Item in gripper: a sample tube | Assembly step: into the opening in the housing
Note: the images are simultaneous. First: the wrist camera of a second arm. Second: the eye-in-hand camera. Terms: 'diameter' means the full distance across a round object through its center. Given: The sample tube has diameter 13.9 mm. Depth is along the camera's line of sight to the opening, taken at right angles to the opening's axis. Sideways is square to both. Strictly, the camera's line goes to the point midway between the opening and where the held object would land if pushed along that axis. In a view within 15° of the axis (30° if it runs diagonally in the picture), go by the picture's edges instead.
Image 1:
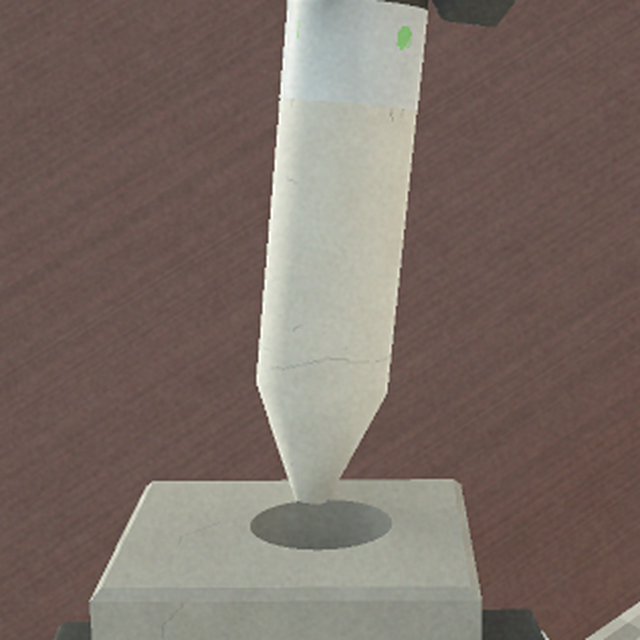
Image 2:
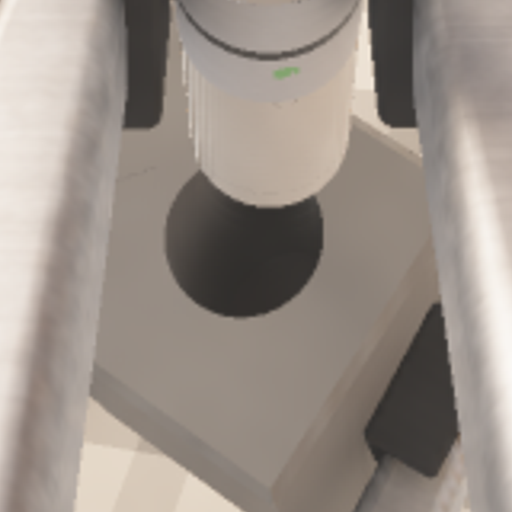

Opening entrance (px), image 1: (321, 523)
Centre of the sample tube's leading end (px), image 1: (310, 499)
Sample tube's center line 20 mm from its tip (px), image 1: (328, 316)
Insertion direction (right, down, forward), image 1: [0.02, 0.96, 0.28]
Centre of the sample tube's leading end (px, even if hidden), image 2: (270, 167)
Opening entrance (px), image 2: (243, 234)
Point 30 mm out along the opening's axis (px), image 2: (187, 139)
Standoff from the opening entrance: 0.4 mm
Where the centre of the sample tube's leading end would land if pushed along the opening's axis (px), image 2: (270, 168)
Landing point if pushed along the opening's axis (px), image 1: (310, 502)
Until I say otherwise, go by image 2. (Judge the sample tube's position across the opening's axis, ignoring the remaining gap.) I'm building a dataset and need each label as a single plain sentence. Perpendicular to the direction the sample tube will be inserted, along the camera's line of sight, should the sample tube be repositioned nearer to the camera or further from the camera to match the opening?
It should be repositioned nearer to the camera.
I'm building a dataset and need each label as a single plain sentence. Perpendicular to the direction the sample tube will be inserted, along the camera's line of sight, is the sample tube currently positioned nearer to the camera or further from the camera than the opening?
It is positioned further from the camera.
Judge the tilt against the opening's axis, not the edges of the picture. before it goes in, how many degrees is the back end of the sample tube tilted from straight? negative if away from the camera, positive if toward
+4°
